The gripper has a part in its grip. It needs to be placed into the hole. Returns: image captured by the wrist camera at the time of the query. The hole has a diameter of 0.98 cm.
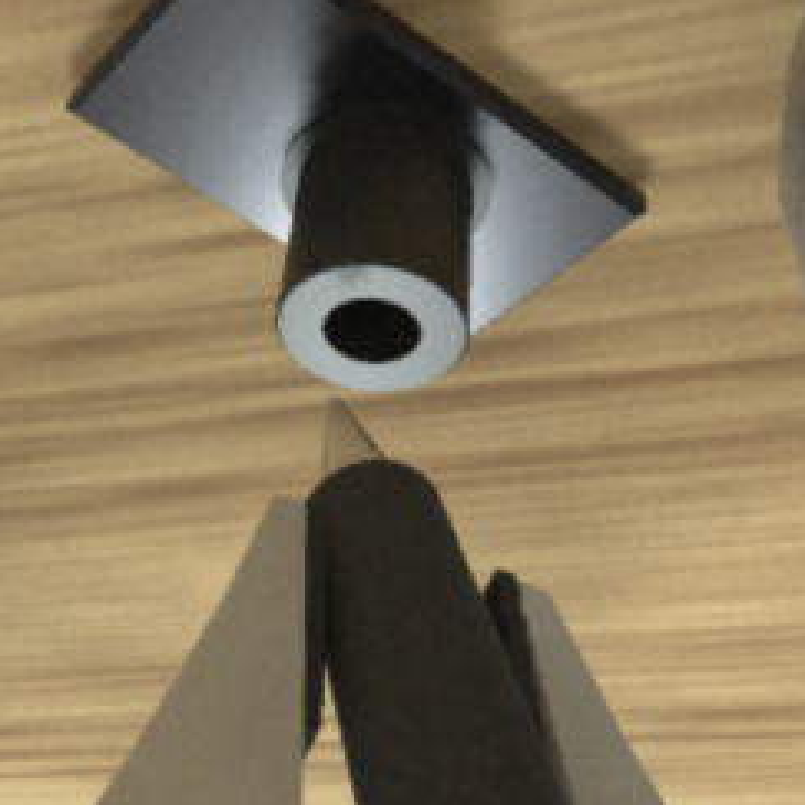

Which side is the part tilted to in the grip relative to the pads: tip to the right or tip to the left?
left
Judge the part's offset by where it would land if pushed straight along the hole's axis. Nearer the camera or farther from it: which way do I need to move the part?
Nearer the camera.
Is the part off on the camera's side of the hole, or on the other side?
the other side
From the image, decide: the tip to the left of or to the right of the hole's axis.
left
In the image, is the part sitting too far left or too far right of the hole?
Left
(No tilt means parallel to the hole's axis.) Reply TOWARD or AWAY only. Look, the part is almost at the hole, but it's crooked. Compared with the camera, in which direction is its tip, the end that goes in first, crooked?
AWAY
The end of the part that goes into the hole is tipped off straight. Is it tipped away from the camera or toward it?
away
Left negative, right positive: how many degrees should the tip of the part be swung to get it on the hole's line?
12°
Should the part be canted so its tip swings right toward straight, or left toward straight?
Right
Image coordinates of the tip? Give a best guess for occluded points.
[333, 404]
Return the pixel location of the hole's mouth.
[371, 331]
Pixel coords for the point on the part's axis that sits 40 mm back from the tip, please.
[423, 691]
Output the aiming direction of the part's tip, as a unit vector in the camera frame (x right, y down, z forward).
[-0.15, -0.30, 0.94]
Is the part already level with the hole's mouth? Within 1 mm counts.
no
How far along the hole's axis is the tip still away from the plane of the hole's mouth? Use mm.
8.0 mm
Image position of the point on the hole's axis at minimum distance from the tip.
[365, 396]
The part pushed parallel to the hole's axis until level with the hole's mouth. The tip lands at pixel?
[341, 339]
